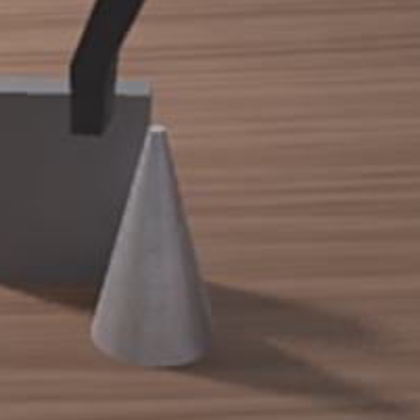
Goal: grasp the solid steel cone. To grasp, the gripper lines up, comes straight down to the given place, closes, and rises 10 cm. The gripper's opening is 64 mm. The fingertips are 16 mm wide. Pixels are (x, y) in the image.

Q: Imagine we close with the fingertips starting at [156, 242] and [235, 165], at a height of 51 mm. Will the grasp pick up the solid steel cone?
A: No
